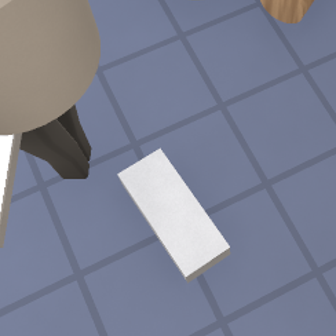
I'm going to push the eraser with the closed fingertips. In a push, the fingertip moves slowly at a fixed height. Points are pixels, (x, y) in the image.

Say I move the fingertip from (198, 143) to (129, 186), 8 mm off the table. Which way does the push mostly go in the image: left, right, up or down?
left

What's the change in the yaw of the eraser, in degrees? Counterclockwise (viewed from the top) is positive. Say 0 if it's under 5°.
44
